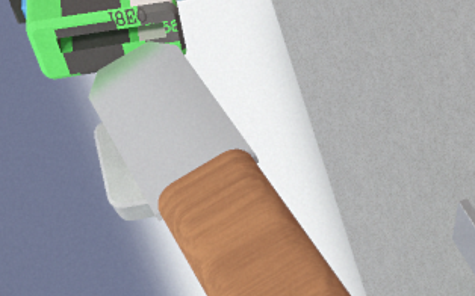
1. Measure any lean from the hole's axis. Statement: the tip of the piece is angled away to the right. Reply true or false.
false

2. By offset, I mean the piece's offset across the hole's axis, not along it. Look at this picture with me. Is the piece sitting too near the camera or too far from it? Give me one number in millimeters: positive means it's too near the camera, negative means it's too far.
-1.6 mm

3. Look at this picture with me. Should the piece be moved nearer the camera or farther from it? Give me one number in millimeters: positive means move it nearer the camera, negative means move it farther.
+1.6 mm

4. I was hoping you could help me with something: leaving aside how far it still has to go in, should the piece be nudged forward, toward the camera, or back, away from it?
forward

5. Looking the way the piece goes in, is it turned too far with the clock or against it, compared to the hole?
Against it

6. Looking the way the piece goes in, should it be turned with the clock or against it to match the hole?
With it

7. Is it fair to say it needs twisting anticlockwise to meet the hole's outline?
No

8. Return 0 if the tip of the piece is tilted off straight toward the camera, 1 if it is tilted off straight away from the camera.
1

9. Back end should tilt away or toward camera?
away

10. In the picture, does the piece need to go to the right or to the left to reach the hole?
It needs to go to the left.

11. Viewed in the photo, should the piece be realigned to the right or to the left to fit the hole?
Left
